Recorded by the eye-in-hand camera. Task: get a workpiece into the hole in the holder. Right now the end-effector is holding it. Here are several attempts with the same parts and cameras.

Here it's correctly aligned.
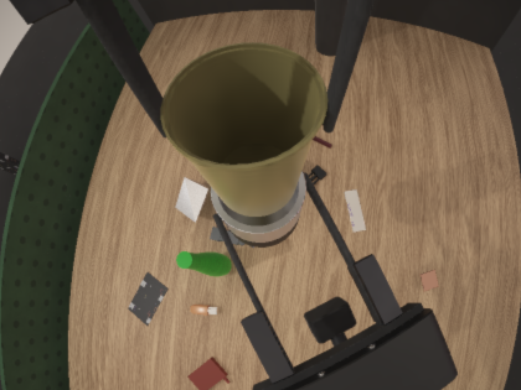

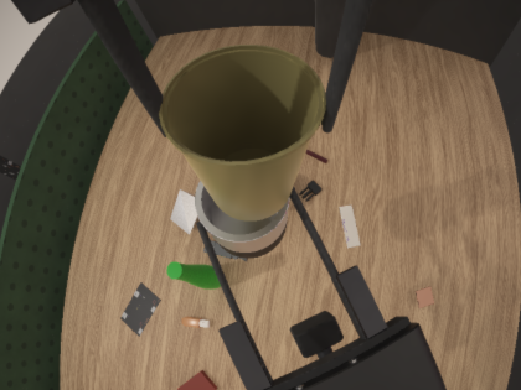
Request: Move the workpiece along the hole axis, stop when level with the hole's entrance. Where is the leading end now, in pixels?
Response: (253,192)

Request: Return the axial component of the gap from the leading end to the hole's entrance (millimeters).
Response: 14.7

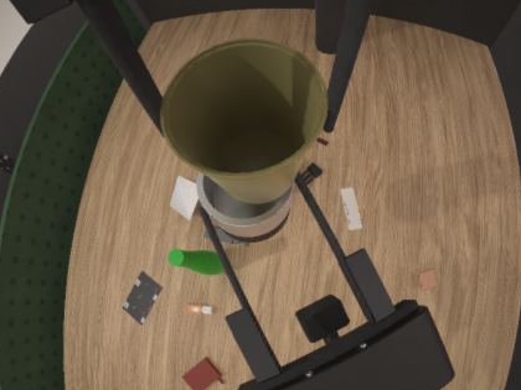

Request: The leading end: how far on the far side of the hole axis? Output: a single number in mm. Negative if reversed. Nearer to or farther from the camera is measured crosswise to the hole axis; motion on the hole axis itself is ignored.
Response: 3.7

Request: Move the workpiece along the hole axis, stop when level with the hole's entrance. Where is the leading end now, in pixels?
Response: (257,169)

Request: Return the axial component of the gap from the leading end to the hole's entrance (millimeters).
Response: 7.3

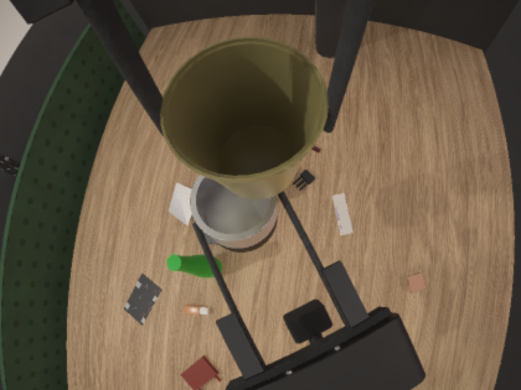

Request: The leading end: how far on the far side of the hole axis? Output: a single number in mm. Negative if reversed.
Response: 7.1

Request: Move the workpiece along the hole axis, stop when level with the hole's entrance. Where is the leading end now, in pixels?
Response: (260,179)

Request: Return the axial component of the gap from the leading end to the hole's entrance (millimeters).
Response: 28.6
